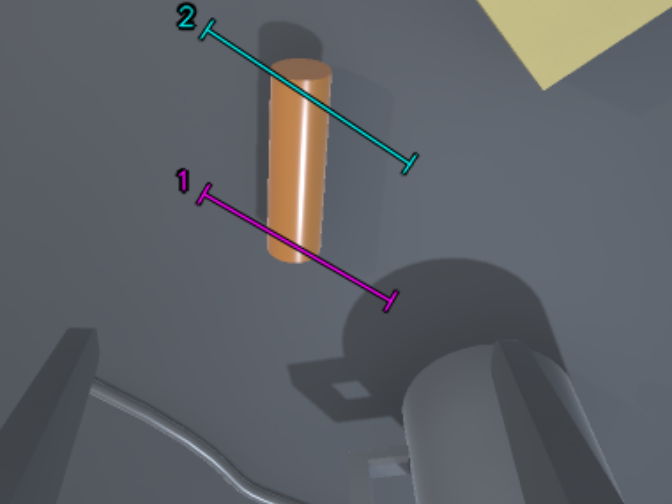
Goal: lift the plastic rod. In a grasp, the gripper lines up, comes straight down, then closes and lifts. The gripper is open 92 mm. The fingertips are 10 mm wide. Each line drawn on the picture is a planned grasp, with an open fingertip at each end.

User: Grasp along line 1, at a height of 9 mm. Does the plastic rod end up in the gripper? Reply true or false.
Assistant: false
